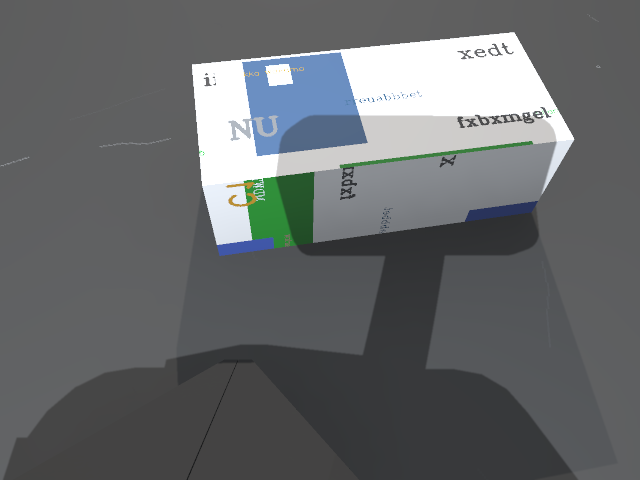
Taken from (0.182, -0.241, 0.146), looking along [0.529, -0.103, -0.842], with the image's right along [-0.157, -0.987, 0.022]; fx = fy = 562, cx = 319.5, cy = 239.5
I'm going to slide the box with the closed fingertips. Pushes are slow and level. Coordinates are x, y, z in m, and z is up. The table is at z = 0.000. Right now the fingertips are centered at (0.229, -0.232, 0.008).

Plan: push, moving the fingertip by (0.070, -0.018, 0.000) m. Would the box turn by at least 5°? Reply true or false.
true
